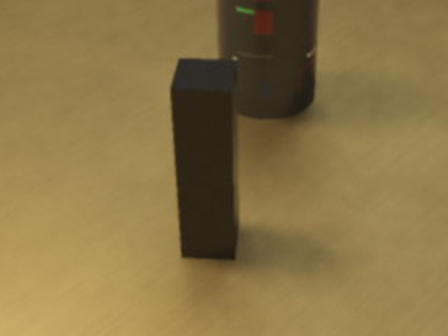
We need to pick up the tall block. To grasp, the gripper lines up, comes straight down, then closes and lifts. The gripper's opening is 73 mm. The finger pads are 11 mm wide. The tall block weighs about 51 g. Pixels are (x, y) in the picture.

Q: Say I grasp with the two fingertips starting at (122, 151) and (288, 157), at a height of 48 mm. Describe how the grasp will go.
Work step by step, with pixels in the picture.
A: Way in: clear.
The fingers overlap it by 41 mm from their tips.
Width at the pads: 24 mm
Once gripped, the pads press on it head-on.
Weight: about 51 g
Center of mass: (208, 162), 1 mm horizontally from the middle of where it's gripped
The pads can hold that.
Answer: It's held firmly, and lifts cleanly.
